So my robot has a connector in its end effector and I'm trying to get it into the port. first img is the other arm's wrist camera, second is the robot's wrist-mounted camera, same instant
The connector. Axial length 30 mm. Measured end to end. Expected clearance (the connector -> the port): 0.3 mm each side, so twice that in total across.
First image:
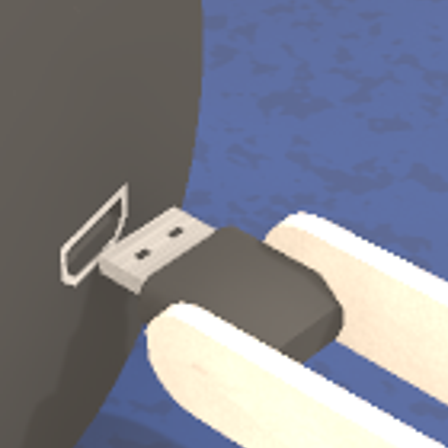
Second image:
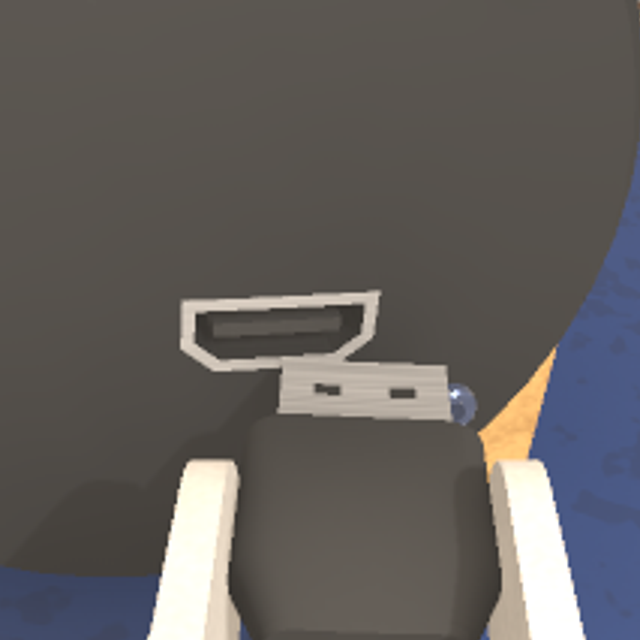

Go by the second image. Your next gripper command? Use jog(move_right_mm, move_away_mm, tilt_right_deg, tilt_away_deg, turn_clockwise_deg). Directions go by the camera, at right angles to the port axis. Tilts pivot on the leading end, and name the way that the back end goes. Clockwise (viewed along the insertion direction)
jog(-5.0, -6.9, 15, 6, 3)
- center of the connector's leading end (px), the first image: (136, 243)
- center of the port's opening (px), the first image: (94, 240)
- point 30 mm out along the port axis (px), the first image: (306, 306)
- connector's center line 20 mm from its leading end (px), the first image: (249, 308)
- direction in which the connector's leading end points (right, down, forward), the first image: [-0.74, -0.50, 0.44]
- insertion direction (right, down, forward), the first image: [-0.90, -0.33, 0.29]
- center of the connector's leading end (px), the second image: (363, 381)
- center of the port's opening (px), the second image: (279, 332)
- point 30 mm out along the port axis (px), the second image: (382, 599)
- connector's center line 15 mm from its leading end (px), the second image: (364, 501)
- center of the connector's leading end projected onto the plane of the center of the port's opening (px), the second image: (356, 367)
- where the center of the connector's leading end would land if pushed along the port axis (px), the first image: (122, 239)

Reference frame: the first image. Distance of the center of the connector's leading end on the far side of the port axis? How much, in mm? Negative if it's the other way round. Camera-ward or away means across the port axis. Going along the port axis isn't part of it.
8.5

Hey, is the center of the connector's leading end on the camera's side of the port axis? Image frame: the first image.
no
